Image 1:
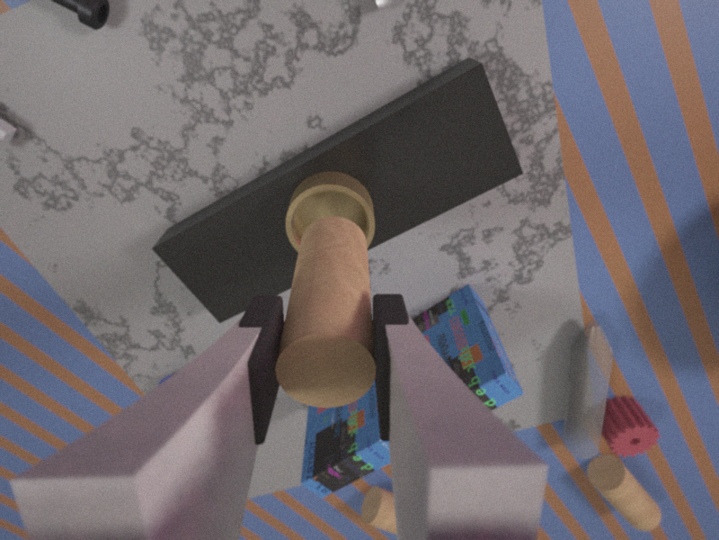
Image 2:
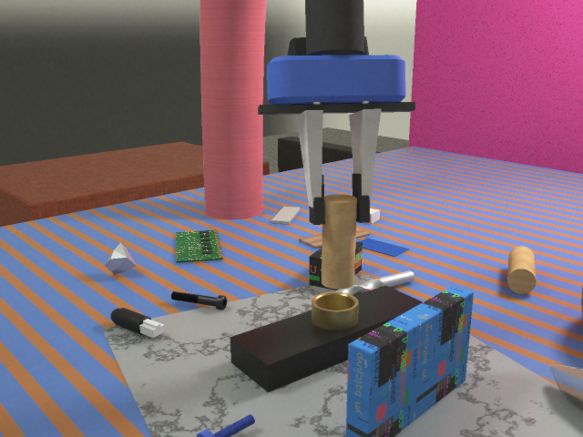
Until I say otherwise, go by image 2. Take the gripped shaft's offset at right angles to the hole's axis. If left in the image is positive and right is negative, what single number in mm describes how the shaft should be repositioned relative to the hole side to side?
+1.9 mm
